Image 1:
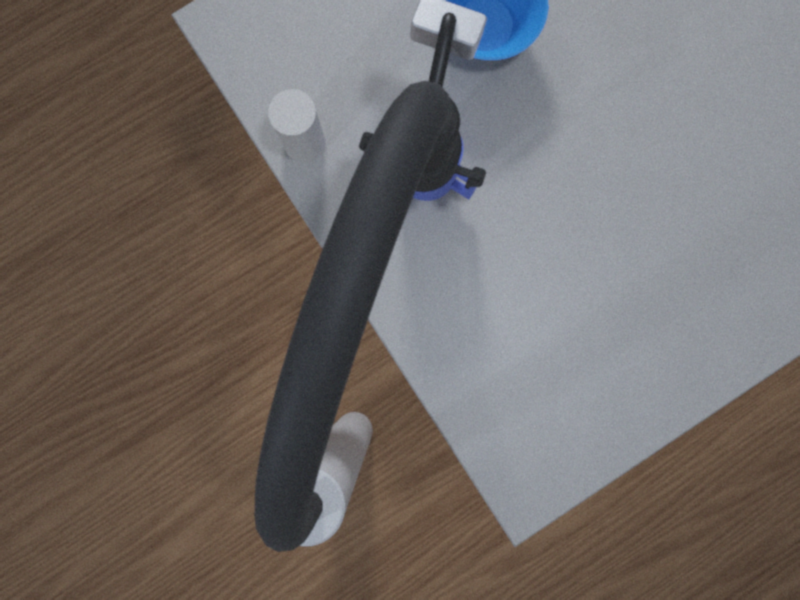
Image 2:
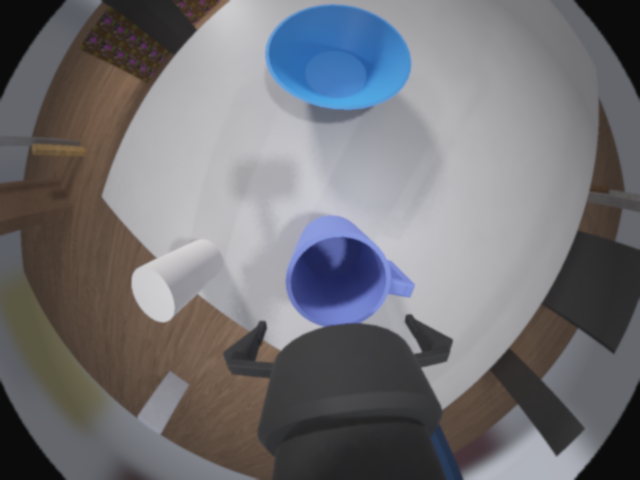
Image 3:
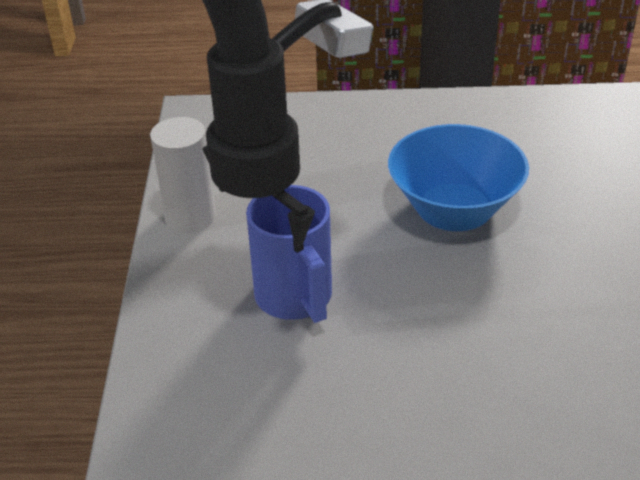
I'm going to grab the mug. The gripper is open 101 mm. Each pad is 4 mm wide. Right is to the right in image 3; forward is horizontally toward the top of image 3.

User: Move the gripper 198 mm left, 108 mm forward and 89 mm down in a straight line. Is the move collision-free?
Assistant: Yes
